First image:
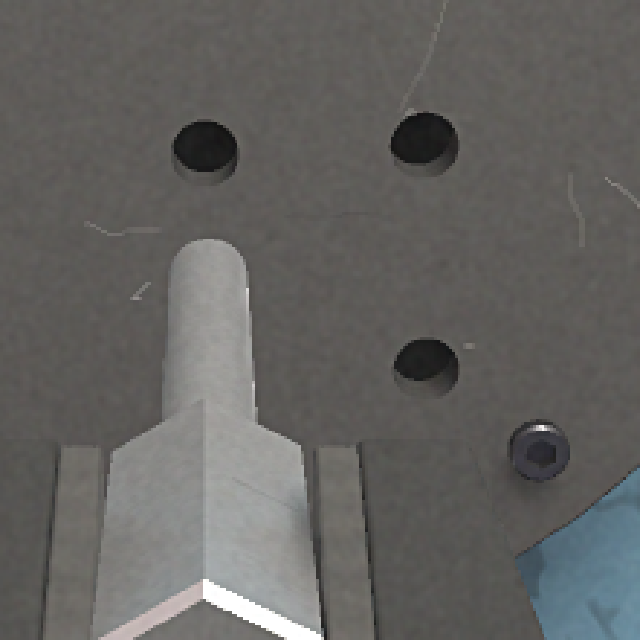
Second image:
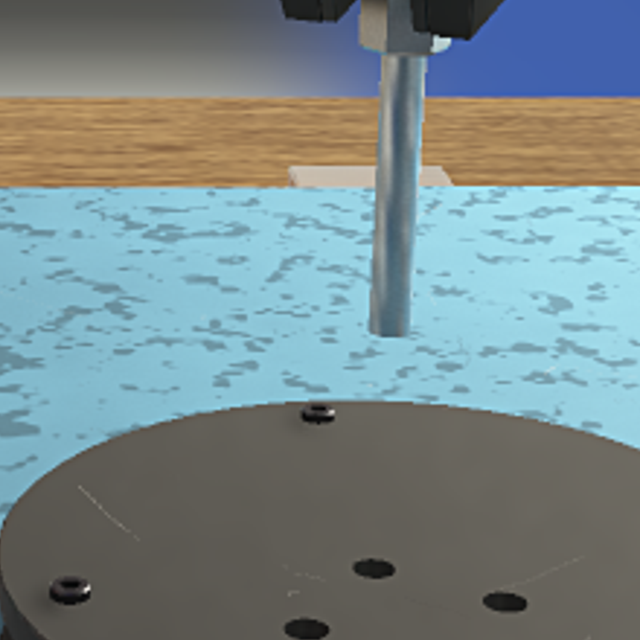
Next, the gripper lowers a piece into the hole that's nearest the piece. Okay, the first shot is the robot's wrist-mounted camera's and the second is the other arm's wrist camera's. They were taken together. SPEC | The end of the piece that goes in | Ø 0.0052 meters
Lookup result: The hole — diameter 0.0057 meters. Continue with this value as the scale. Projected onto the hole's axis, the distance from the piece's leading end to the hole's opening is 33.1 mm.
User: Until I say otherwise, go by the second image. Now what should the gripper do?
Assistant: It's lined up and straight, so push it straight in.
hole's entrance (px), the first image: (204, 154)
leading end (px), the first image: (208, 276)
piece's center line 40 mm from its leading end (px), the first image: (208, 538)
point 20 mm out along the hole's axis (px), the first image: (205, 221)
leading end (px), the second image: (389, 330)
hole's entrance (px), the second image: (373, 568)
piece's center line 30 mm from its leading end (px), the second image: (402, 91)
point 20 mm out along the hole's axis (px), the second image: (382, 427)
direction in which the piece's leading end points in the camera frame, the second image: [-0.01, 0.92, 0.39]
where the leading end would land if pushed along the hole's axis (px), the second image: (375, 569)
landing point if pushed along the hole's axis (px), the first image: (206, 153)
